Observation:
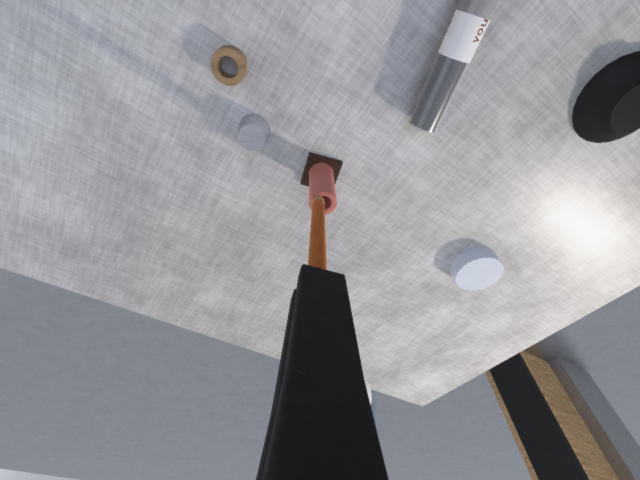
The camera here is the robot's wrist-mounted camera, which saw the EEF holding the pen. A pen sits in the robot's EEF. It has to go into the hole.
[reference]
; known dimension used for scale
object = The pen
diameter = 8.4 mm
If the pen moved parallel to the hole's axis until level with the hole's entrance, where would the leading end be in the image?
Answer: x=318, y=198
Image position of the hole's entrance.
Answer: x=322, y=203
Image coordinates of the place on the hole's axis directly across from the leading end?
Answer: x=323, y=205
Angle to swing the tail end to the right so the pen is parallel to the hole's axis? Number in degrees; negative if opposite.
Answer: 0.8
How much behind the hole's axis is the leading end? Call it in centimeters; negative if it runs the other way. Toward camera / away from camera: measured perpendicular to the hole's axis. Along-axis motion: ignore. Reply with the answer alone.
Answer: -0.48
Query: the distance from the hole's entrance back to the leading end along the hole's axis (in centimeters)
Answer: 0.25
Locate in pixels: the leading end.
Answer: x=318, y=200
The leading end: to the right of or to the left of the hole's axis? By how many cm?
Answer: 0.32 cm left
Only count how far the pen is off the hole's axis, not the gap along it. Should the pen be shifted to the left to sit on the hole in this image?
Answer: No
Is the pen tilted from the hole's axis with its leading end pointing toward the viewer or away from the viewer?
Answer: Away
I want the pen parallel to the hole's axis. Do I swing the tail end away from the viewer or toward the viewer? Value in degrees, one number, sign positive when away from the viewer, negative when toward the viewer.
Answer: 15.1
